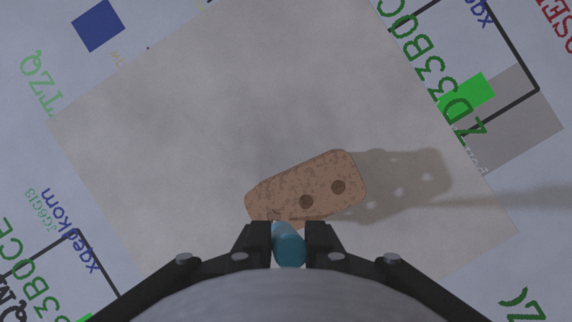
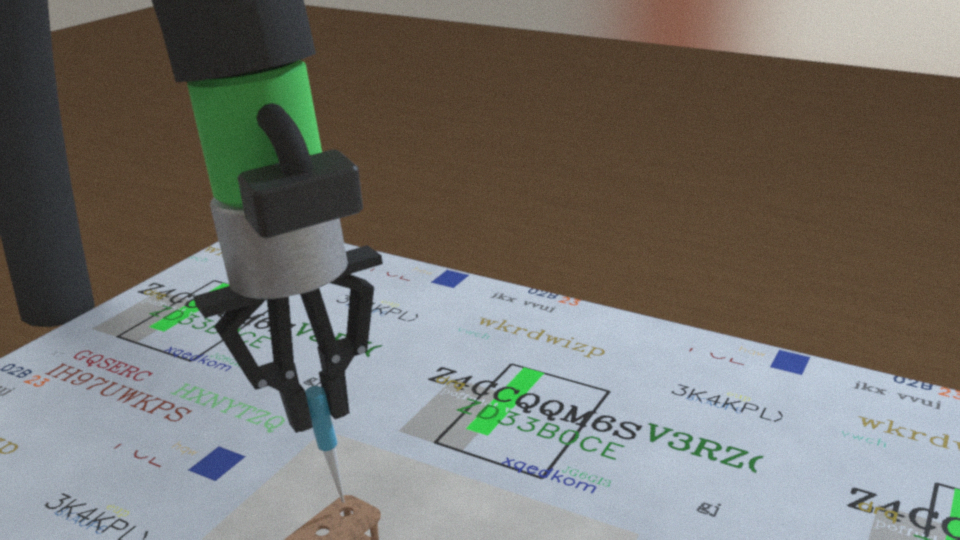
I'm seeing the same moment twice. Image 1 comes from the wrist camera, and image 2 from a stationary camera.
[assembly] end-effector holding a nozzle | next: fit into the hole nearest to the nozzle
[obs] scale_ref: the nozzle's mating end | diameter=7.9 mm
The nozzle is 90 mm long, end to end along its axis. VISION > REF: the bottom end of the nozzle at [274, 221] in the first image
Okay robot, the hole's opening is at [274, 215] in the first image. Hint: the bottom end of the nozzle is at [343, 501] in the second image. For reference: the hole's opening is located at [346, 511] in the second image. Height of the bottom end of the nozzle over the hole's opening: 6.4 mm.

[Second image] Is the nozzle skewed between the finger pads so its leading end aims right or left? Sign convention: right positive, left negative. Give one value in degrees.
5
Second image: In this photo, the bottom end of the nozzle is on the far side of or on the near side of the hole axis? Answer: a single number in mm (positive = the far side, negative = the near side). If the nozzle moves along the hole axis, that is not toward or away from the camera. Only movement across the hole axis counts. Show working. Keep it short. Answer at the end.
The second image: leading end at [343, 501], hole at [346, 511]
The first image: leading end at [274, 221], hole at [274, 215]
Let g be the gap along the axis, d the offset away from the second image's camera, and s the offset to the right in the second image
s ≈ -1.4 mm
In the second image it looks 5.8 mm out along the axis: 0.77 g + 0.64 d = 5.8
In the first image it looks 2.6 mm out along the axis: 0.22 g + 0.97 d + 0.13 s = 2.6
Solving: g = 6.3 mm, d = 1.4 mm
Final answer: 1.4
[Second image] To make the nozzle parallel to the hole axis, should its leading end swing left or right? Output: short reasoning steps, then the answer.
Leading end at [343, 501]
50 mm back along its center line: [327, 443]
If it were straight, that would be at [336, 433]
The difference has a component of 10.2 px left
At about 1.77 px/mm, that's 10.2 / 1.77 = 5.8 mm
Its back end leans asin(5.8 / 50) = 7° that way, so its leading end points right
Final answer: Left
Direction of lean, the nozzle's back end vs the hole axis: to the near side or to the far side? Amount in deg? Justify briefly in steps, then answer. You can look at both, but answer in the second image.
If it were straight, the nozzle would be seen about 51° from end-on
It's seen about 43° from end-on
Its back end leans 51 - 43 = 8° to the near side, so its leading end points to the far side
Final answer: 8 degrees to the near side
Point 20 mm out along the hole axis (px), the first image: [270, 223]
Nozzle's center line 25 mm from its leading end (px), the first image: [277, 226]
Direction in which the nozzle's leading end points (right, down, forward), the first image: [-0.09, 0.07, 0.99]
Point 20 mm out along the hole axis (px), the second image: [343, 485]
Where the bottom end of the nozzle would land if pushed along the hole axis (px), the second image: [344, 510]
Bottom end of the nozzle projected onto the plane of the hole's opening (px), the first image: [275, 219]
